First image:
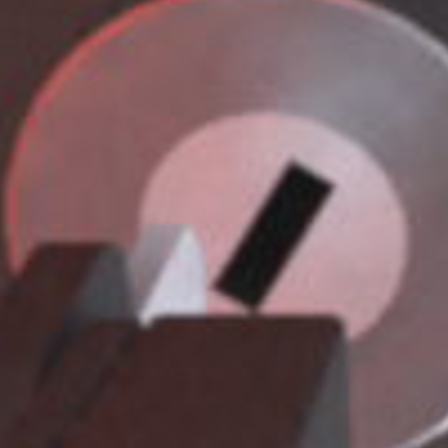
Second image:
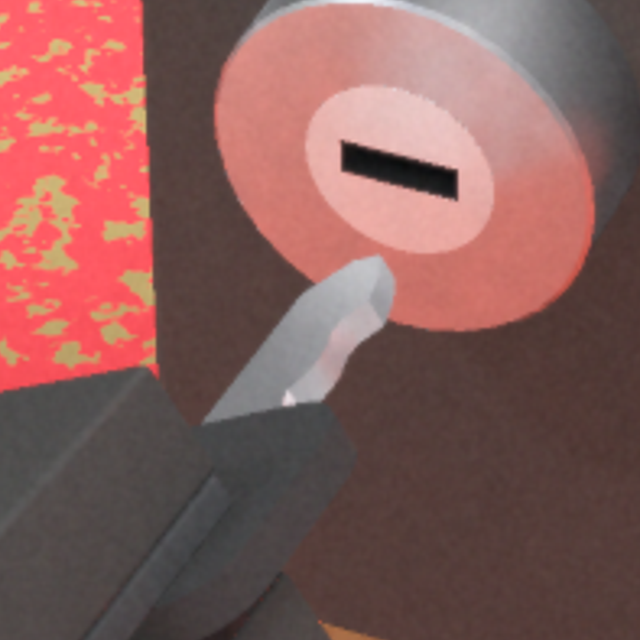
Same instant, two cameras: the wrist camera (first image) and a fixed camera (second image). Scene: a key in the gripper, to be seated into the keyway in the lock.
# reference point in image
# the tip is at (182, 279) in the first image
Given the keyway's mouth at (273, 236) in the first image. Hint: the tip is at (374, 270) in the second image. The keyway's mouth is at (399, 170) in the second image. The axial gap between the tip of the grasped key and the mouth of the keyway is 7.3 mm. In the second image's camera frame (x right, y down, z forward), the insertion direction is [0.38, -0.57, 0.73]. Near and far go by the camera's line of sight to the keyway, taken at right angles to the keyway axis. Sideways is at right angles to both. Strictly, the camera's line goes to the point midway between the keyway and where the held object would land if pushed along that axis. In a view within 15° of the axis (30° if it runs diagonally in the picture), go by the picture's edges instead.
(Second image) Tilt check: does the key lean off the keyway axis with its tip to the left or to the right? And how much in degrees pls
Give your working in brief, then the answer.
Tip at (374, 270)
20 mm back along its center line: (240, 444)
If it were straight, that would be at (255, 450)
The difference has a component of 15.2 px to the left
At about 15.24 px/mm, that's 15.2 / 15.24 = 1.0 mm
Its tail end leans asin(1.0 / 20) = 3° that way, so its tip points to the right
Answer: Right, 3 degrees
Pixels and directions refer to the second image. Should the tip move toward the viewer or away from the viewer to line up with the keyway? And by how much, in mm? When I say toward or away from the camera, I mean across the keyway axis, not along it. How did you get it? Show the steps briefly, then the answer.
The second image: tip at (374, 270), keyway at (399, 170)
The first image: tip at (182, 279), keyway at (273, 236)
Let g be the gap along the axis, d the offset away from the second image's camera, and s the offset to the right in the second image
s ≈ 2.4 mm
In the second image it looks 6.7 mm out along the axis: 0.69 g + 0.72 d = 6.7
In the first image it looks 3.9 mm out along the axis: 0.43 g - 0.47 d + 0.77 s = 3.9
Solving: g = 7.3 mm, d = 2.3 mm
Answer: Toward, 2.3 mm
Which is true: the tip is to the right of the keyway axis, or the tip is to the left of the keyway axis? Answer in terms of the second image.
Right
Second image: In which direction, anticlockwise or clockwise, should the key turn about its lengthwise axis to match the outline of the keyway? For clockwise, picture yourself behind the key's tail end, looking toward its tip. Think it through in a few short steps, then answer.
Across its tip, its midline runs from (366, 257) to (381, 282)
Matched to the keyway, that would run from (374, 258) to (374, 282)
So it's rolled about 33° anticlockwise
Answer: Clockwise
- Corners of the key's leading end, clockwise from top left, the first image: (160, 256), (202, 256), (205, 301), (163, 301)
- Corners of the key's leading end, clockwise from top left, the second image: (353, 261), (380, 254), (395, 279), (368, 285)
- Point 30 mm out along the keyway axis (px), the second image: (221, 435)
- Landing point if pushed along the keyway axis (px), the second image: (414, 209)
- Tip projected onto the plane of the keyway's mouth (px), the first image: (211, 223)
